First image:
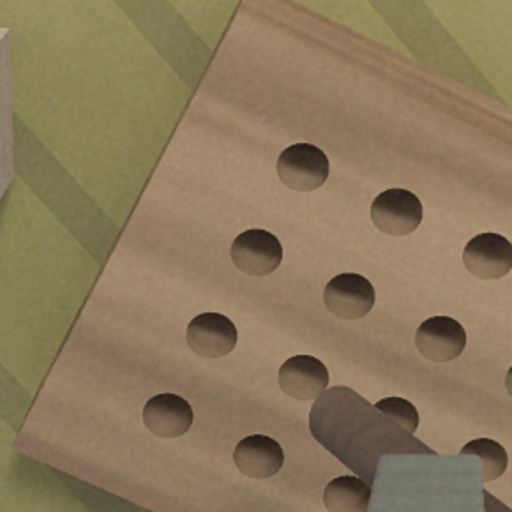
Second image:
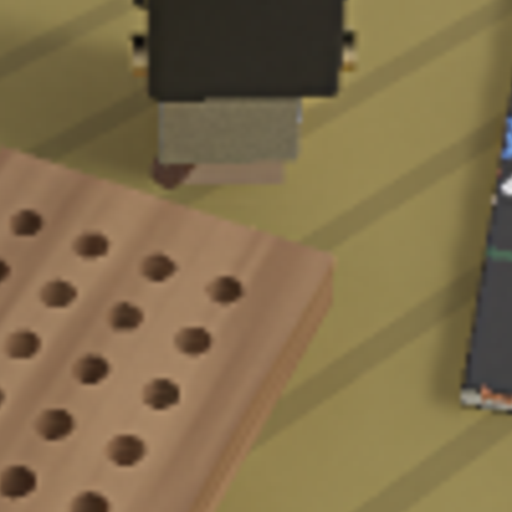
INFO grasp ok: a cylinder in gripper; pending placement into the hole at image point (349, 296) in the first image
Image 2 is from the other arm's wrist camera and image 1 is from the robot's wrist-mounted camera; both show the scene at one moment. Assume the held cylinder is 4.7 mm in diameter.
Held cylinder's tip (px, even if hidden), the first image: (332, 413)
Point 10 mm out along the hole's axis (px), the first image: (343, 354)
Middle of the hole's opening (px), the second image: (124, 317)
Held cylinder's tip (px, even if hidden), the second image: (166, 173)
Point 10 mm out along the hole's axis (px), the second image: (124, 265)
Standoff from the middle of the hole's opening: 26.8 mm
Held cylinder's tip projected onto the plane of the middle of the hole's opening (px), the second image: (165, 316)
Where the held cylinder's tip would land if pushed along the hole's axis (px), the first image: (350, 245)
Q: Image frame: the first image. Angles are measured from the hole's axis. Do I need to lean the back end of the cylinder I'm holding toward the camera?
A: No.
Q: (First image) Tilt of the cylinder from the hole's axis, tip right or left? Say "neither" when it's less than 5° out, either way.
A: Left
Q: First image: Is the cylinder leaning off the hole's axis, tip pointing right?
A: No
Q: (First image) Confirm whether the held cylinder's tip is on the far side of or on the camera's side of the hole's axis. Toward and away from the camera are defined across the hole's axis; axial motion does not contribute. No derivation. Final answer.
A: Camera's side
